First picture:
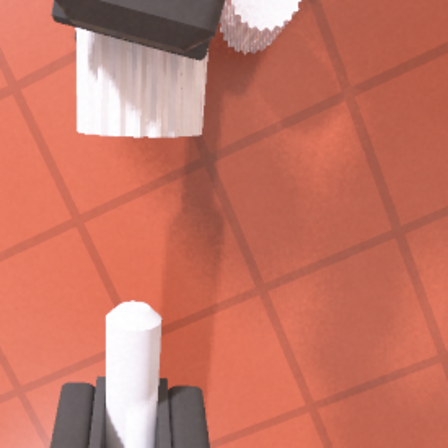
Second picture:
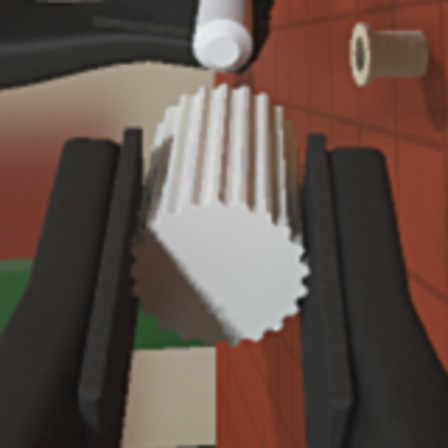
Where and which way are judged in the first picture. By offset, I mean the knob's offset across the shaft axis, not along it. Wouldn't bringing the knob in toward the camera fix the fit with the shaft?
Yes
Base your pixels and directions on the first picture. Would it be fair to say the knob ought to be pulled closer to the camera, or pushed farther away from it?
pulled
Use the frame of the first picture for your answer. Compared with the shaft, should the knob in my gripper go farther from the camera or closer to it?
It should go closer to the camera.
